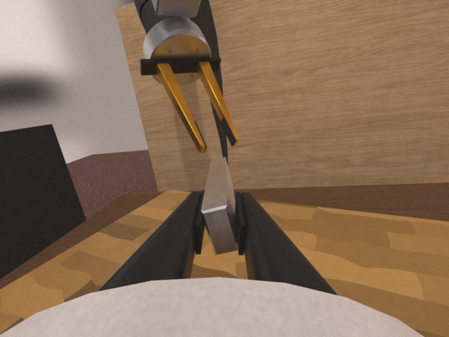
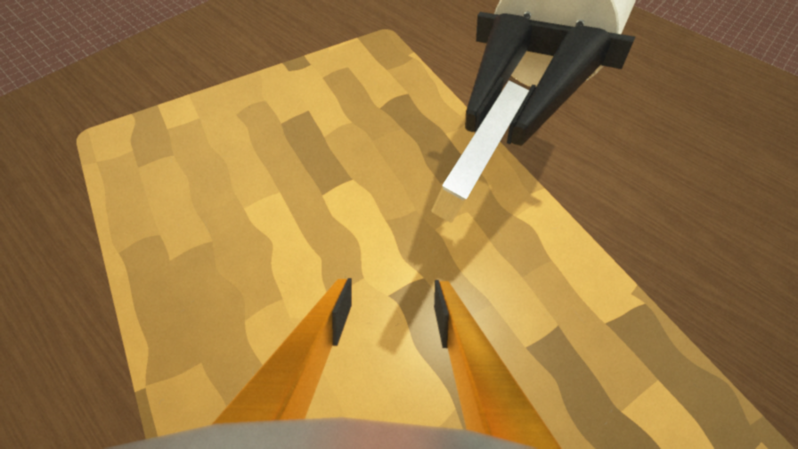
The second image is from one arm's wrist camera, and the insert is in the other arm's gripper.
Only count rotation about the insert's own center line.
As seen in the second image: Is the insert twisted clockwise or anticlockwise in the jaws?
clockwise

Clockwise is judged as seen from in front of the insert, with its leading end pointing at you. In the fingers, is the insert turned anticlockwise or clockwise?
clockwise

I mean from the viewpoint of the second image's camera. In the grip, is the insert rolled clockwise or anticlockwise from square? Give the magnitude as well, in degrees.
16° clockwise

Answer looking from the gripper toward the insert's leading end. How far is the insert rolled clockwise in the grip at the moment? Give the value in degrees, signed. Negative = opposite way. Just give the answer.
-16
